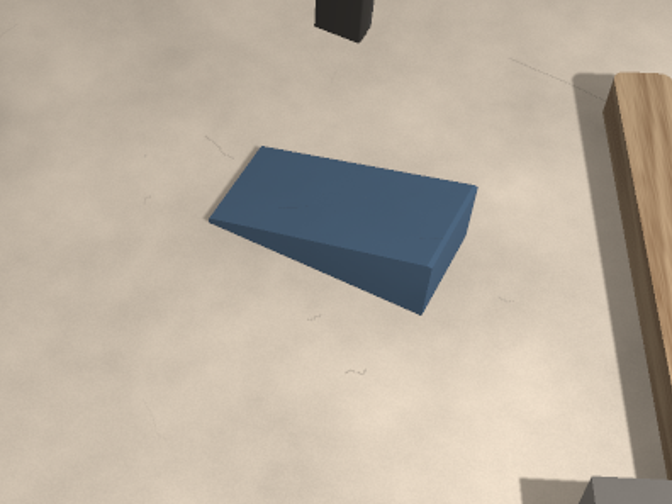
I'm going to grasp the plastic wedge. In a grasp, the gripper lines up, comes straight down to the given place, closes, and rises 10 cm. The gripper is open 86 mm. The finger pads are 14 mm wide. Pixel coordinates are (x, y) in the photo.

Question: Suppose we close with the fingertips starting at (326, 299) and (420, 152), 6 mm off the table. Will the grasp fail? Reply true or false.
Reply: false
